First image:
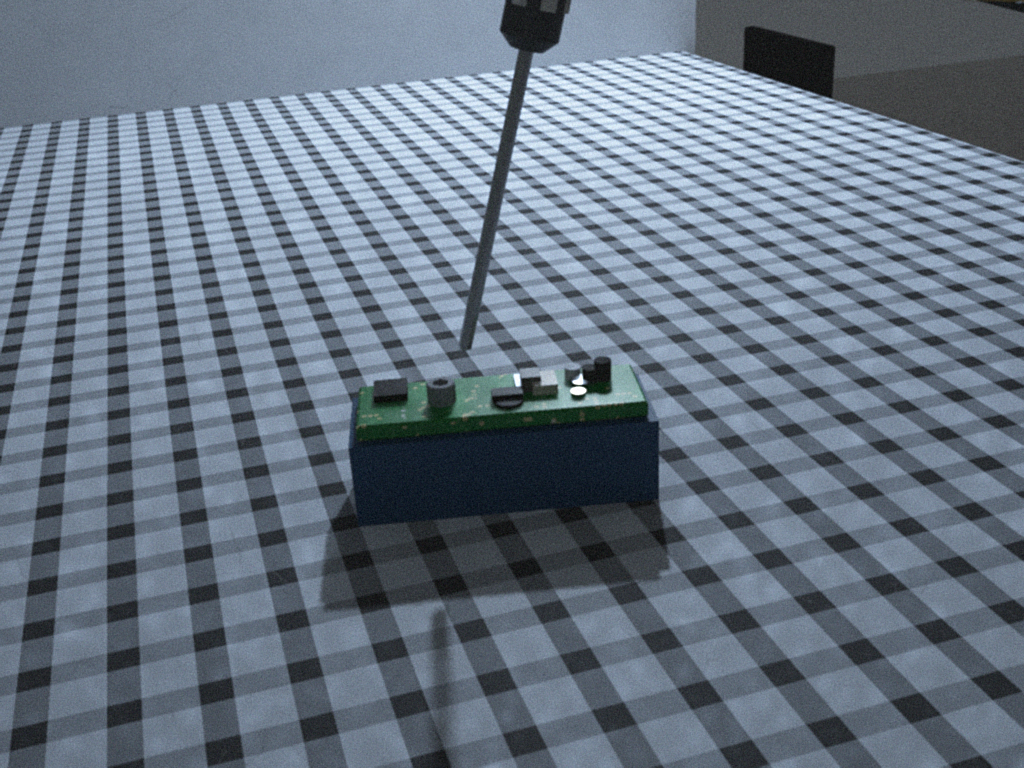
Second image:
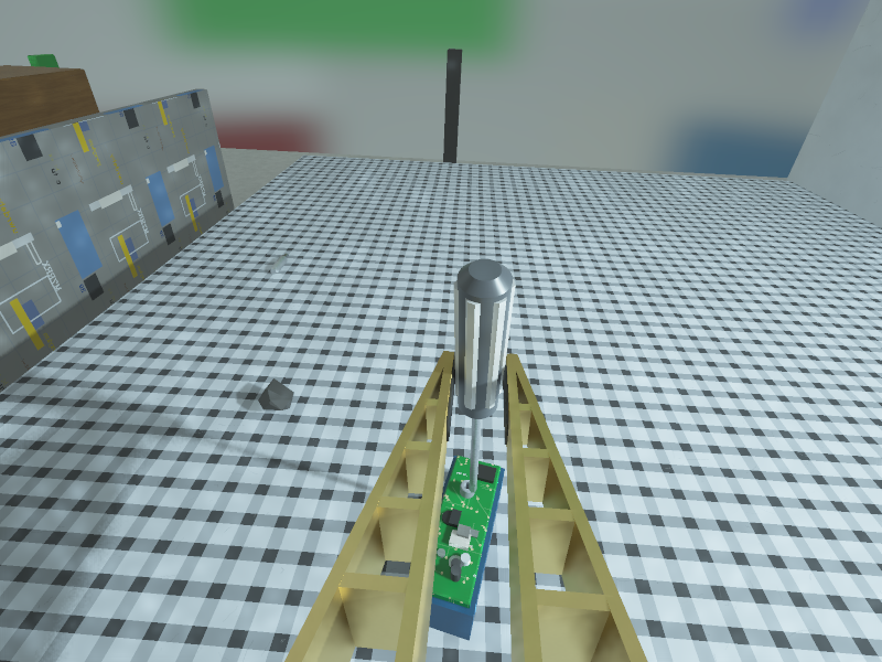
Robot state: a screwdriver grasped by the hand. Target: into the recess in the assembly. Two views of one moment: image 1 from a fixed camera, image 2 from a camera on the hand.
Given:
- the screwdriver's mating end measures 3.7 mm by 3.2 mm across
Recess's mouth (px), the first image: (440, 382)
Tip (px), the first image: (464, 348)
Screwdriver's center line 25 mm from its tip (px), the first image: (483, 259)
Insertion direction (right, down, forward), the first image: [0.06, 0.90, 0.43]
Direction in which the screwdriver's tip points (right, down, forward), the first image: [-0.20, 0.90, 0.39]
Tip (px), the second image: (472, 489)
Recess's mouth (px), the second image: (467, 485)
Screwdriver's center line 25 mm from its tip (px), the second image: (473, 468)
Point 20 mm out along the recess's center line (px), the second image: (470, 460)
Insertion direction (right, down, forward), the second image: [-0.04, 0.82, 0.57]
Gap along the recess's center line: 8 mm
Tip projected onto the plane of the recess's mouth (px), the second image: (471, 499)
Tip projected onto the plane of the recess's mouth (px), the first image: (466, 374)
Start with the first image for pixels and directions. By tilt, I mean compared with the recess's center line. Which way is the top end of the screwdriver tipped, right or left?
It's tipped right.
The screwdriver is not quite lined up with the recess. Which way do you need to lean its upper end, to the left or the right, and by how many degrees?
To the left, 15°
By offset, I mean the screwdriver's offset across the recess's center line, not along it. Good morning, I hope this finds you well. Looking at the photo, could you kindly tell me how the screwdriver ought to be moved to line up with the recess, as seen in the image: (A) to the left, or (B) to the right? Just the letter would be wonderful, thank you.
A
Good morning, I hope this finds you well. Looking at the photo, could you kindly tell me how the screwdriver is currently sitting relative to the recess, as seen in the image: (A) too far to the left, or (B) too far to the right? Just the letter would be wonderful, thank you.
B
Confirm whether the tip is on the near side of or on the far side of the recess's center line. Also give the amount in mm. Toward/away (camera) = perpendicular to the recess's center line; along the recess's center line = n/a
4 mm to the far side
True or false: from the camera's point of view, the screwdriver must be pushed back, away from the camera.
False
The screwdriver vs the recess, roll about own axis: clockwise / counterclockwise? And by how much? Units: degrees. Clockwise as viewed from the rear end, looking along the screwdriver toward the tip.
Can't tell exactly from this view: probably between 3° clockwise and 31° counterclockwise. I'd look again from closer, or from another side.
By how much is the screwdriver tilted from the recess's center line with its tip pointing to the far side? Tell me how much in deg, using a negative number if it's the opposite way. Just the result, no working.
-1
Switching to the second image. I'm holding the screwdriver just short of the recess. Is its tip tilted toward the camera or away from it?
Away from the camera.
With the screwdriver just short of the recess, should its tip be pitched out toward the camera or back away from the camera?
Out toward the camera
